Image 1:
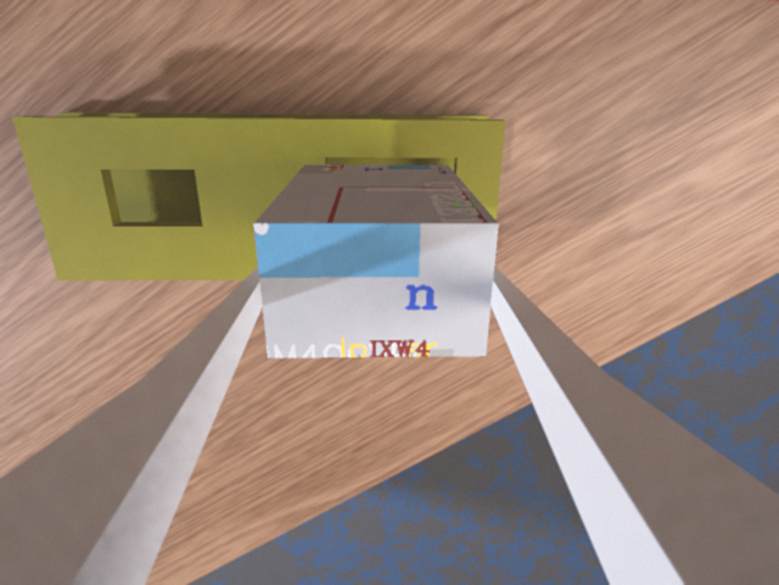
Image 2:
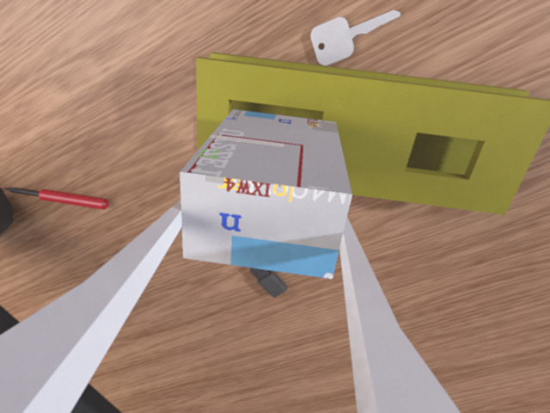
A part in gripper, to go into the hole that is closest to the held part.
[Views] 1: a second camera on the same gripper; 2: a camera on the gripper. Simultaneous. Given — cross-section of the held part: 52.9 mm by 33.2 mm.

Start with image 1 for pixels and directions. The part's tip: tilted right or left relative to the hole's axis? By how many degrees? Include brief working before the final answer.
Tip at (376, 209)
50 mm back along its center line: (377, 250)
If it were straight, that would be at (377, 250)
The difference has a component of 0.0 px left
At about 3.47 px/mm, that's 0.0 / 3.47 = 0.0 mm
Its tail end leans asin(0.0 / 50) = 0° that way
Answer: 0°

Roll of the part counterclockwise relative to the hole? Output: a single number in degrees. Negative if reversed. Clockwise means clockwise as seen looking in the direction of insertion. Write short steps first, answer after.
Across its tip, its midline runs from (307, 209) to (445, 209)
Matched to the hole, that would run from (307, 209) to (445, 209)
So it's rolled about 0°
Answer: 0

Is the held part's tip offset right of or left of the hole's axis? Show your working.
Tip at (376, 209), hole at (390, 199)
Gap along the axis ≈ 18.2 mm
Pushed straight in, it lands at (376, 198)
Its miss has a component of 14.2 px left
Scale that way ≈ 2.4 px/mm
Offset = 14.2 / 2.4 = 5.9 mm
Answer: Left

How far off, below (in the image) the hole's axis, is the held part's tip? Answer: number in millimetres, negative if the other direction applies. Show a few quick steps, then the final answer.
Tip at (376, 209), hole at (390, 199)
Gap along the axis ≈ 18.2 mm
Pushed straight in, it lands at (376, 198)
Its miss has a component of 0.5 px up in the image
Scale that way ≈ 2.39 px/mm
Offset = 0.5 / 2.39 = 0.2 mm
Answer: -0.2
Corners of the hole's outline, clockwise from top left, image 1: (324, 157), (457, 157), (452, 238), (328, 238)
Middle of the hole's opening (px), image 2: (273, 134)
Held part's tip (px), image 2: (280, 146)
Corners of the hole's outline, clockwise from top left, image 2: (228, 99), (324, 111), (314, 167), (226, 156)
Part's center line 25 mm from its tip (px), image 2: (276, 164)
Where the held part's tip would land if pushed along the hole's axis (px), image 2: (283, 136)
